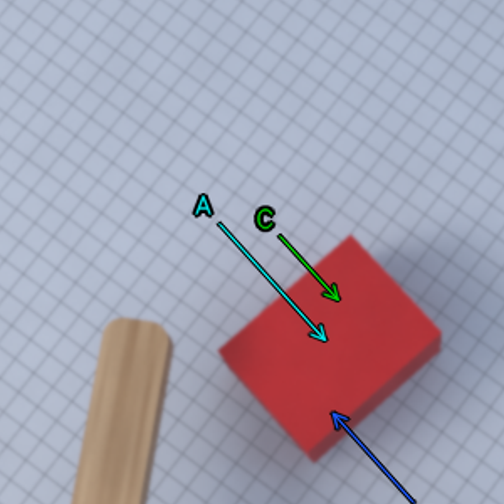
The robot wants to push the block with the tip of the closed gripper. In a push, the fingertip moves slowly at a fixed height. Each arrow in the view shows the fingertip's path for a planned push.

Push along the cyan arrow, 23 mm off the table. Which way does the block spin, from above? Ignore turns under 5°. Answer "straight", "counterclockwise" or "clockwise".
straight
